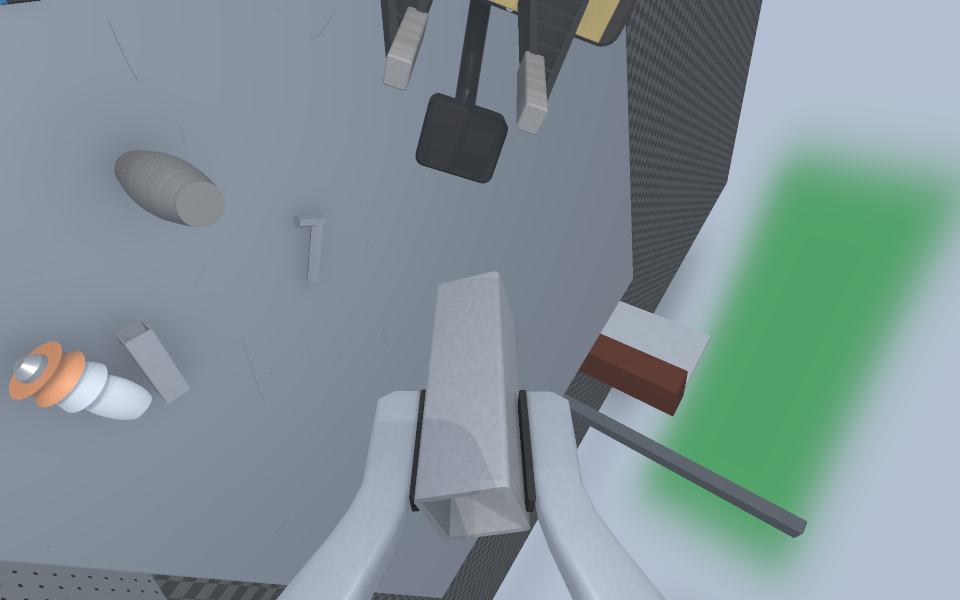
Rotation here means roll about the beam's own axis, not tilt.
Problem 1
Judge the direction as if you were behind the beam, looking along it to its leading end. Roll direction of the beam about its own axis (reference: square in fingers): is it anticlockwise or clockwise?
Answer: Anticlockwise

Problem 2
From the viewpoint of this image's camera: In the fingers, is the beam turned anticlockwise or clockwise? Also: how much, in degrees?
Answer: 17.1° anticlockwise
